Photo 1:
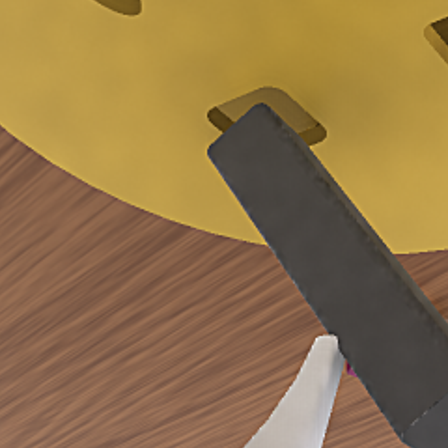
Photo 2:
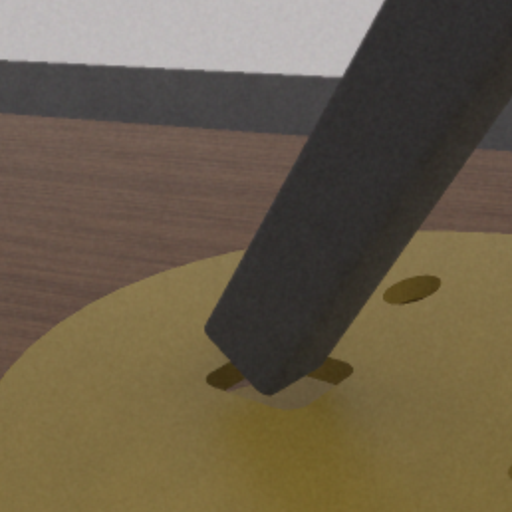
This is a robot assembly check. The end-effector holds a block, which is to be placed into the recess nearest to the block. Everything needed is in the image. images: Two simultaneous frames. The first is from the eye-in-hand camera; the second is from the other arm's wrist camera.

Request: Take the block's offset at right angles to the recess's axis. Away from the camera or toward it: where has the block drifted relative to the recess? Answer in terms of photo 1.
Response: Away from it
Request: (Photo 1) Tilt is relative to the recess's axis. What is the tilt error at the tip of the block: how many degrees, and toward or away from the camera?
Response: 22° away from the camera
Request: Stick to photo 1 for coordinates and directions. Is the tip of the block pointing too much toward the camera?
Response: No
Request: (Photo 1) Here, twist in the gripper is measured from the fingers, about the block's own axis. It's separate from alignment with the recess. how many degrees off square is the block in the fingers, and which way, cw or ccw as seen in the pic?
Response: 26° ccw
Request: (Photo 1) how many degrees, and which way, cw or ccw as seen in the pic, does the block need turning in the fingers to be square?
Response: 26° cw
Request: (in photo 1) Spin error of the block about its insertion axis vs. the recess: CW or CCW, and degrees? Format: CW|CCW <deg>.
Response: CW 3
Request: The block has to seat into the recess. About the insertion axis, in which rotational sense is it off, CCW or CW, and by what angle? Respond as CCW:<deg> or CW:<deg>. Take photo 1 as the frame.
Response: CW:3
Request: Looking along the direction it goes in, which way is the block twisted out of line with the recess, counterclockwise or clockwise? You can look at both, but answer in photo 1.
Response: It's twisted 3° clockwise out of line.
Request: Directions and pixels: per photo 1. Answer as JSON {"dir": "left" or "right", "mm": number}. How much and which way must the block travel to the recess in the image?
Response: {"dir": "right", "mm": 1.7}
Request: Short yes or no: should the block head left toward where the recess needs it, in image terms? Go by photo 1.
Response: No
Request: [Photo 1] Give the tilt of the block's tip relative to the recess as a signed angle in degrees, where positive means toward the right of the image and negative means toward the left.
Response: -25°
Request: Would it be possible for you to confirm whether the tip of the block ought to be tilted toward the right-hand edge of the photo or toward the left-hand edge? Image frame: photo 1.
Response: It ought to be tilted toward the right-hand edge.
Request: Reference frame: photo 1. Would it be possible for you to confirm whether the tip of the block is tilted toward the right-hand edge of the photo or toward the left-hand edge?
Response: It is tilted toward the left-hand edge.
